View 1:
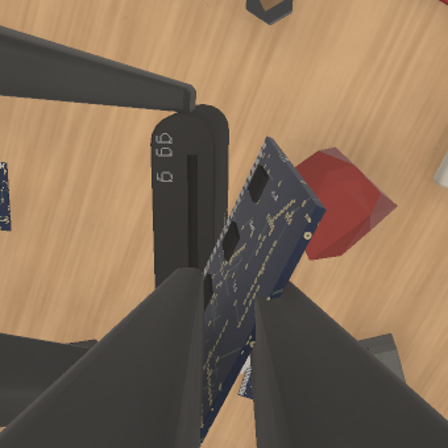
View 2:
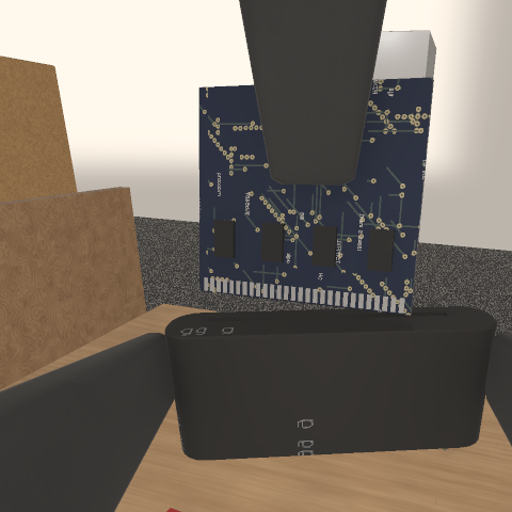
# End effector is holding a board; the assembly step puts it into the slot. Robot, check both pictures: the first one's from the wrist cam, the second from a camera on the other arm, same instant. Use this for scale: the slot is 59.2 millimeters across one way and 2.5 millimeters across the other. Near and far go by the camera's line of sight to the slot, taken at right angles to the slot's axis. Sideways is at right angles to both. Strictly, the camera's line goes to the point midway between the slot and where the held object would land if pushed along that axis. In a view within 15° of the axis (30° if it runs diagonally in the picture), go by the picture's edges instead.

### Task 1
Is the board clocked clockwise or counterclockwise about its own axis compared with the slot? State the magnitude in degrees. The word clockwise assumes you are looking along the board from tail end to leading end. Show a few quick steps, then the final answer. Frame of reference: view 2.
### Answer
Across its leading end, its midline runs from [204, 291] to [407, 314]
Matched to the slot, that would run from [186, 297] to [405, 306]
So it's rolled about 23° clockwise
Final answer: clockwise, 23 deg
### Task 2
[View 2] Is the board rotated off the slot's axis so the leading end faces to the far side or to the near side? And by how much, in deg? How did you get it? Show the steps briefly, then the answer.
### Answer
Leading end at [298, 302]
20 mm back along its center line: [301, 223]
If it were straight, that would be at [296, 224]
The difference has a component of 2.6 px to the far side
At about 0.75 px/mm, that's 2.6 / 0.75 = 3.5 mm
Its tail end leans asin(3.5 / 20) = 10° that way, so its leading end points to the near side
Final answer: near side, 10 deg
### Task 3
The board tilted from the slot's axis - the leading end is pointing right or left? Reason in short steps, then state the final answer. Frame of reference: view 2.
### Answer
Leading end at [298, 302]
20 mm back along its center line: [301, 223]
If it were straight, that would be at [296, 224]
The difference has a component of 4.8 px right
At about 4.08 px/mm, that's 4.8 / 4.08 = 1.2 mm
Its tail end leans asin(1.2 / 20) = 3° that way, so its leading end points left
Final answer: left
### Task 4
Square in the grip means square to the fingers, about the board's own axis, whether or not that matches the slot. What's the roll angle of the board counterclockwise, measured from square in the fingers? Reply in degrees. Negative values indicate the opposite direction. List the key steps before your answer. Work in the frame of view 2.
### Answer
Across its leading end, its midline runs from [204, 291] to [407, 314]
Square in the fingers, that would run from [185, 298] to [404, 306]
So it's rolled about 25° clockwise
Final answer: -25
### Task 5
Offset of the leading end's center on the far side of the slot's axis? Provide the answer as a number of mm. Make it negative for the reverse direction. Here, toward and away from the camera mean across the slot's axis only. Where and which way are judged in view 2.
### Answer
6.4
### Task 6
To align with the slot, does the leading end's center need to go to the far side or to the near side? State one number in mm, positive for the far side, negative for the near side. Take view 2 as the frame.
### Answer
-6.4
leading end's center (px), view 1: [218, 245]
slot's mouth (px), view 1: [193, 270]
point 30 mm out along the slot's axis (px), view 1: [169, 322]
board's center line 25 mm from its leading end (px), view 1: [225, 290]
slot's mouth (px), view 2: [330, 316]
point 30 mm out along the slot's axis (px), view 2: [330, 191]
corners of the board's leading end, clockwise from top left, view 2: [202, 291], [205, 290], [407, 314], [406, 315]
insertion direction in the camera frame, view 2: [0.00, 0.93, 0.38]
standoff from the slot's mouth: 1.6 mm
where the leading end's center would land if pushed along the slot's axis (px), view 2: [298, 307]
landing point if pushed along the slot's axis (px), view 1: [219, 243]
